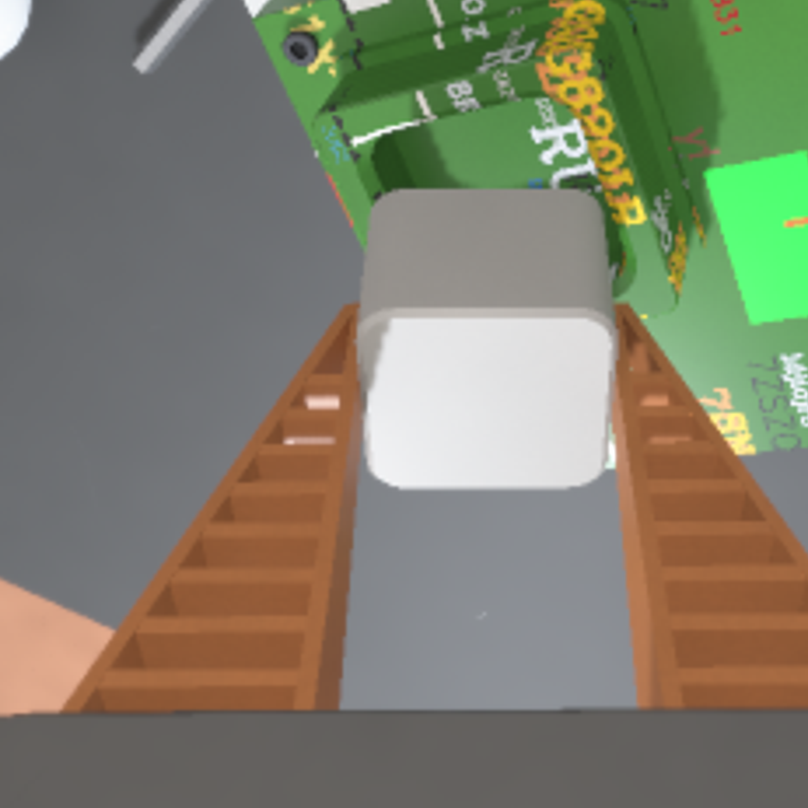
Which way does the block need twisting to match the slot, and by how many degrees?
Counterclockwise, 21°
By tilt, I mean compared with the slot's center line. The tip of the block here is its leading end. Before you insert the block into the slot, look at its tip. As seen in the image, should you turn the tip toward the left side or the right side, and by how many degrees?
The right side, 14 degrees
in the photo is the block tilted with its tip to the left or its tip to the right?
left
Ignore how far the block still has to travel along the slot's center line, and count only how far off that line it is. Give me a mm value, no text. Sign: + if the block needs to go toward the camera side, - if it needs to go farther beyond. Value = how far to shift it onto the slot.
2
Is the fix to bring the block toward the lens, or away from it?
Toward the lens, 2 mm.
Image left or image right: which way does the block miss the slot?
Image right
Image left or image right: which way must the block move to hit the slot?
Image left
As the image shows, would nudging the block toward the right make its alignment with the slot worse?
Yes
